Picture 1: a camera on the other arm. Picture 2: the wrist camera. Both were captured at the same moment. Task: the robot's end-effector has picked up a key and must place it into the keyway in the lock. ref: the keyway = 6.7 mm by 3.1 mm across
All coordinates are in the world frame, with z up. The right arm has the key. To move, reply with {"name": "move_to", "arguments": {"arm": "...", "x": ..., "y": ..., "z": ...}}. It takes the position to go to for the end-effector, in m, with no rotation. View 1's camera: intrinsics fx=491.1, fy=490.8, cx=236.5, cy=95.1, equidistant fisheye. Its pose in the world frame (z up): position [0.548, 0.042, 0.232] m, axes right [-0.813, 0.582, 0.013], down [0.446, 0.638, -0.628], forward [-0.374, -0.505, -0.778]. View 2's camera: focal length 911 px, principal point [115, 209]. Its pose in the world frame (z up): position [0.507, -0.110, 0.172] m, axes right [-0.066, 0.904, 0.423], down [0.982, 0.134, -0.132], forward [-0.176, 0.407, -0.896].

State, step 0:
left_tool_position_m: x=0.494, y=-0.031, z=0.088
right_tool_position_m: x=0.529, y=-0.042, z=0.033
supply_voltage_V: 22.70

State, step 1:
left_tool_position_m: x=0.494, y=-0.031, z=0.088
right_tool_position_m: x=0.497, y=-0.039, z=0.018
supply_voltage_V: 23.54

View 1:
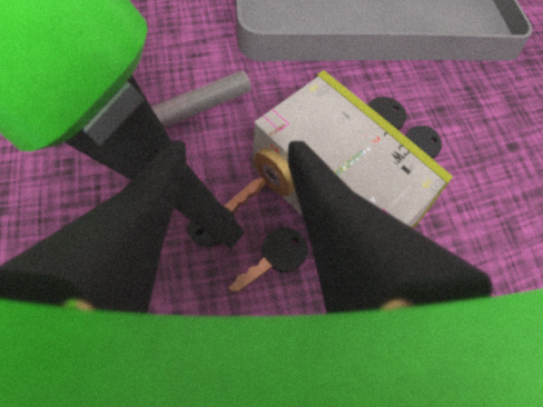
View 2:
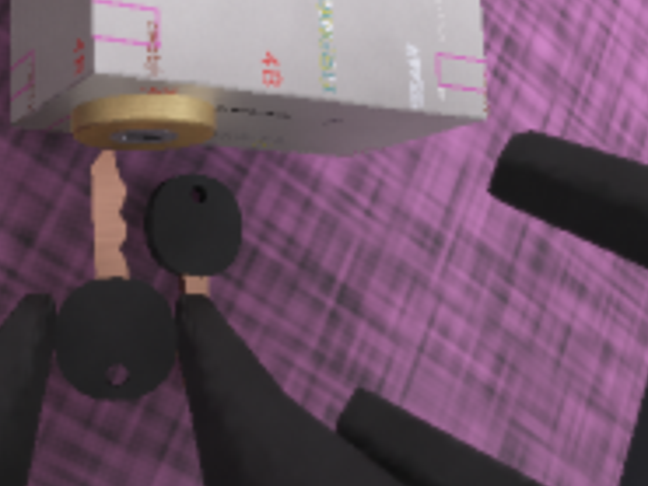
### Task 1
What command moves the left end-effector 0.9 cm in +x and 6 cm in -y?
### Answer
{"name": "move_to", "arguments": {"arm": "left", "x": 0.503, "y": -0.091, "z": 0.088}}

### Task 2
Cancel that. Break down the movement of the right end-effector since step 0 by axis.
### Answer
x=-0.032, y=0.003, z=-0.015

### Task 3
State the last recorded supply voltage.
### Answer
23.54 V
